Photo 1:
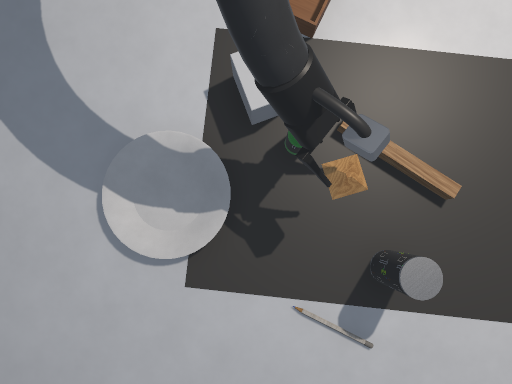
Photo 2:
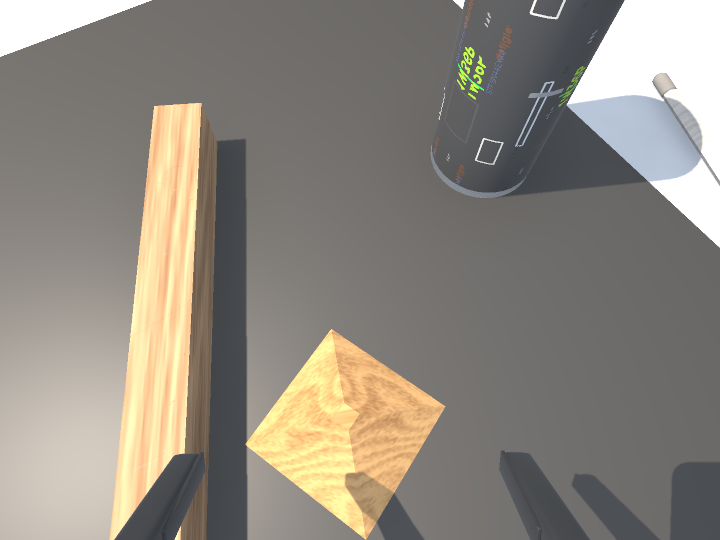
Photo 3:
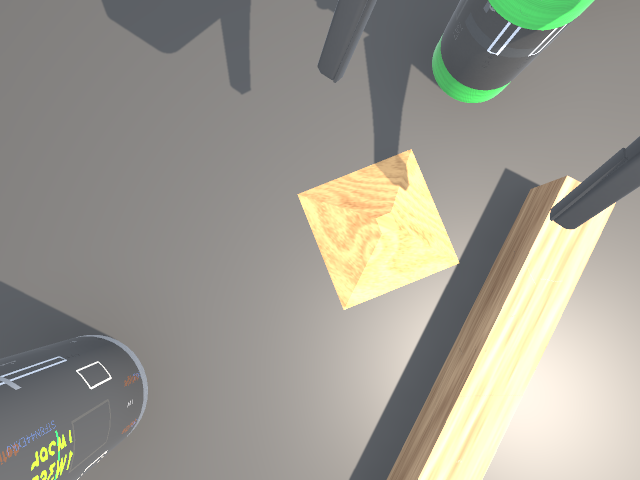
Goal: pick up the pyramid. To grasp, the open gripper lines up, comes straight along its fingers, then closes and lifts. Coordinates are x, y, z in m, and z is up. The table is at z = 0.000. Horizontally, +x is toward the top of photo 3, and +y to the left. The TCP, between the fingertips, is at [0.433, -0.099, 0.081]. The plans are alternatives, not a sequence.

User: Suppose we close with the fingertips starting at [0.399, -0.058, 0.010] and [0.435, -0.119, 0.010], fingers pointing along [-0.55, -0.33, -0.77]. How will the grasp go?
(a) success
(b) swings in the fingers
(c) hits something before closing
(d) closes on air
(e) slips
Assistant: e

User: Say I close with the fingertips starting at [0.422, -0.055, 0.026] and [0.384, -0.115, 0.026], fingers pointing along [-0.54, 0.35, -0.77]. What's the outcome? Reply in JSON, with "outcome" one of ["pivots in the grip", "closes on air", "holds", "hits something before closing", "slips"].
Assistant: {"outcome": "closes on air"}

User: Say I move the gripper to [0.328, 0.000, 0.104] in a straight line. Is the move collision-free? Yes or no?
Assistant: No
